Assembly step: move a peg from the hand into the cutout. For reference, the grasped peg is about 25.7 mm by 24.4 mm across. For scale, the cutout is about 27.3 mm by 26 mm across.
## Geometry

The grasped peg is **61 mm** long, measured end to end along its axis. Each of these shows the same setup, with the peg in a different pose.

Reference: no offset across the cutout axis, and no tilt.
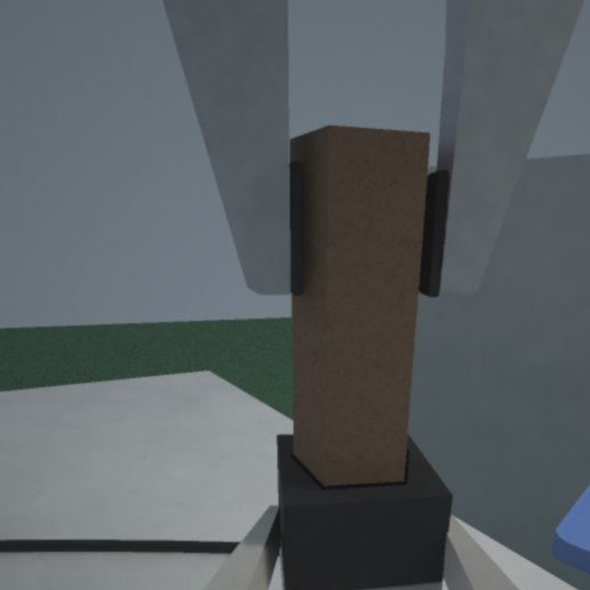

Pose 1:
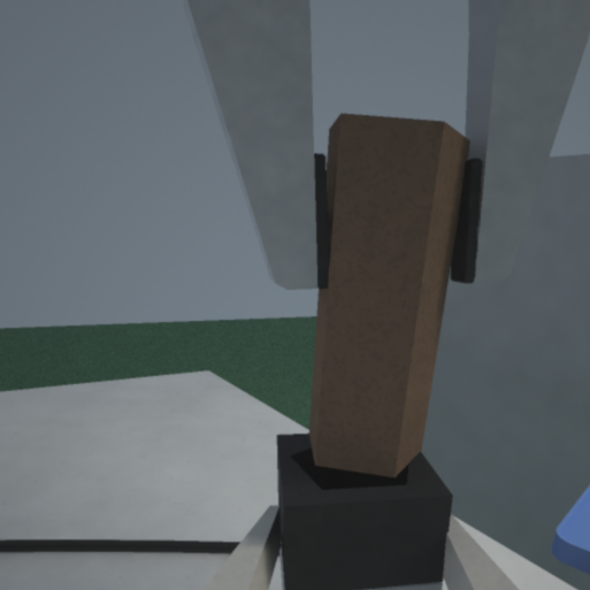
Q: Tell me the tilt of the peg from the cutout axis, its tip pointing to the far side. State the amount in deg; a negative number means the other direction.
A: 1

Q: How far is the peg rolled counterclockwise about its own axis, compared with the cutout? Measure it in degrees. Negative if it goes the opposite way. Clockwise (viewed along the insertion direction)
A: -19

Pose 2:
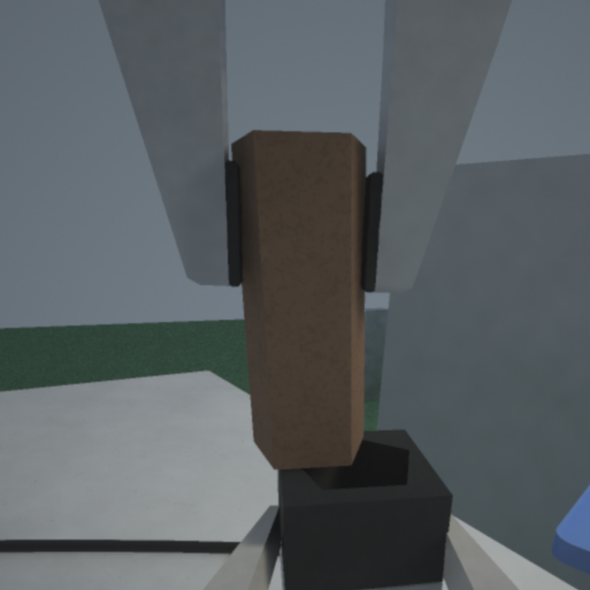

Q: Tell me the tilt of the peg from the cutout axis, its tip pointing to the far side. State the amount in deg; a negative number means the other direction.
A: 0

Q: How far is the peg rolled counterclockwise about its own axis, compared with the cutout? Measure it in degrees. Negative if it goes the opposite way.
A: -3

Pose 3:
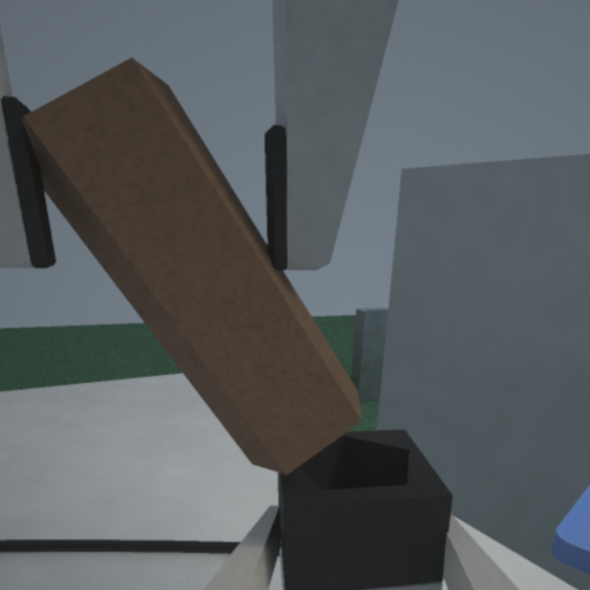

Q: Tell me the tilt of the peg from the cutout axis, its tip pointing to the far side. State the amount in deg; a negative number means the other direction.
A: 2

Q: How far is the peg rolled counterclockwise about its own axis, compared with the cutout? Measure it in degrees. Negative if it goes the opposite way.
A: 9

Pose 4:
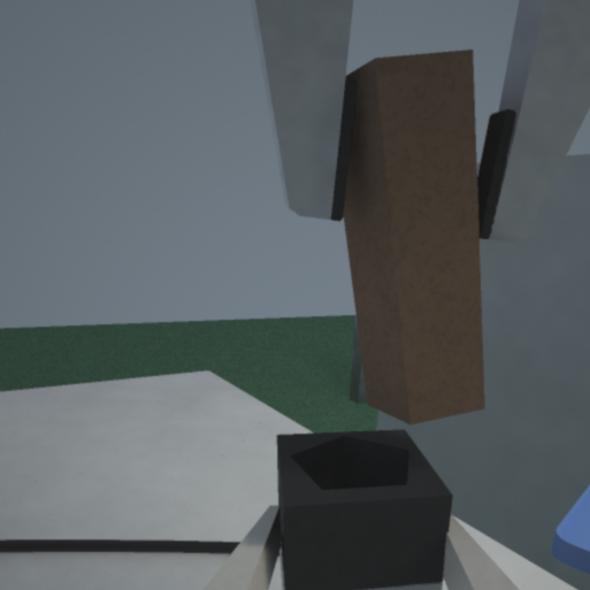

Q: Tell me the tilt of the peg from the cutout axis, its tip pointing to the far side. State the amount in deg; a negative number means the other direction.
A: 3

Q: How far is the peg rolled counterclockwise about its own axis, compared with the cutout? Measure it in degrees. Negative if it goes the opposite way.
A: 2

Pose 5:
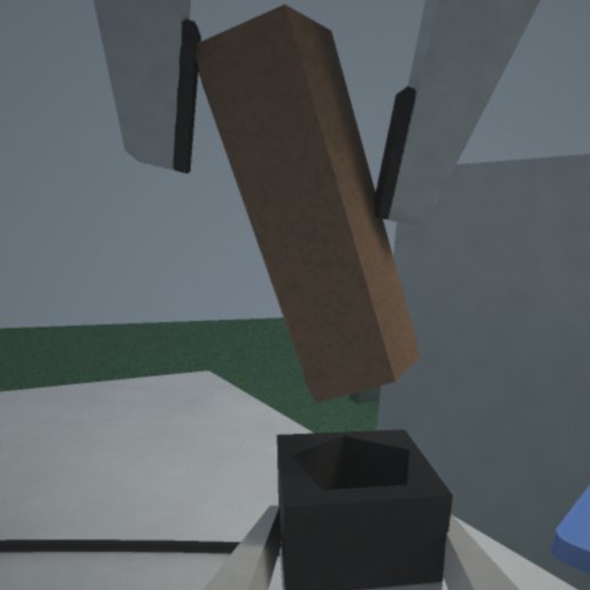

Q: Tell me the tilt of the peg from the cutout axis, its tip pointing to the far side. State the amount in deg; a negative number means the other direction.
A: -2

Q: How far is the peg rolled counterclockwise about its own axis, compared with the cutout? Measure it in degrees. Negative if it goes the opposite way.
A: -17

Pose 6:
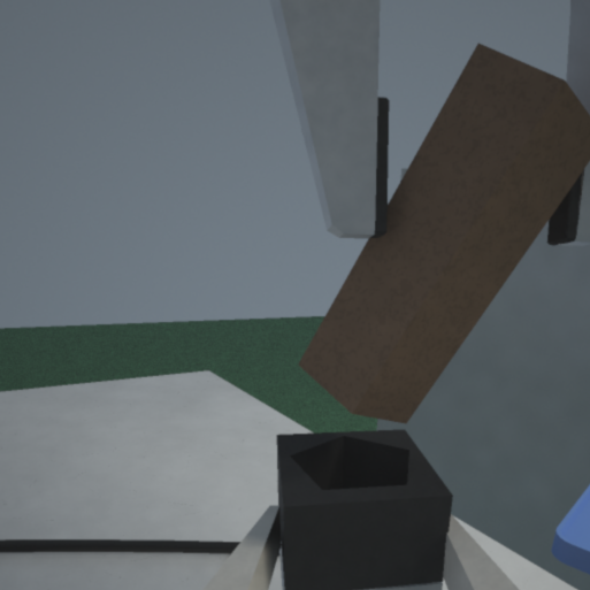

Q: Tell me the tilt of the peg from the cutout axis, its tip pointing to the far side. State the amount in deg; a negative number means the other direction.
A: 5

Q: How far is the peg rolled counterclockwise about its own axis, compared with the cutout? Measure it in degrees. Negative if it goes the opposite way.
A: 25

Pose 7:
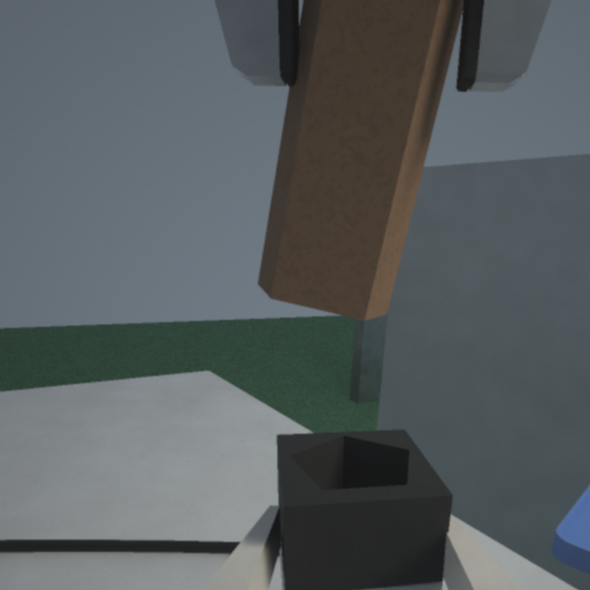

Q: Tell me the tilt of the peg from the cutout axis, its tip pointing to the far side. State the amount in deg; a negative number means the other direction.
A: -1

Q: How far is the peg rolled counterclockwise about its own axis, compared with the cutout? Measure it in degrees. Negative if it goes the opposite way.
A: -10
